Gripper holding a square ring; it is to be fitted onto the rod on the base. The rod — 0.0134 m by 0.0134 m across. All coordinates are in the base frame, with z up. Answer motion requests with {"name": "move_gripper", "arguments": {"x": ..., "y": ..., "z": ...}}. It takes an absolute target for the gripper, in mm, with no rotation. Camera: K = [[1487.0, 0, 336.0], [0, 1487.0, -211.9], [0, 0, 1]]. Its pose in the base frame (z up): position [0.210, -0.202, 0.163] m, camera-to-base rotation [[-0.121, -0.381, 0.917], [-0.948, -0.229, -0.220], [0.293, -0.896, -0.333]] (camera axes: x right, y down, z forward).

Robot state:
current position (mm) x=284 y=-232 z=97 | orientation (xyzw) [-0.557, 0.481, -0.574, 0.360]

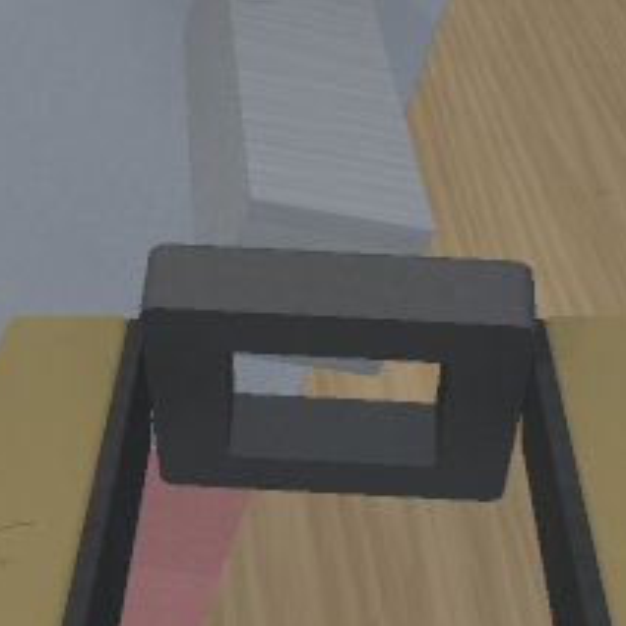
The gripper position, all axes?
x=284 y=-232 z=97

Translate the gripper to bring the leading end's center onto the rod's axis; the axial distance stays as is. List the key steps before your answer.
Now at x=284 y=-232 z=97
Move by x=0 y=1 z=0
x: 284 + 0 = 284
y: -232 + 1 = -231
z: 97 + 0 = 97
Final answer: {"name": "move_gripper", "arguments": {"x": 284, "y": -231, "z": 97}}
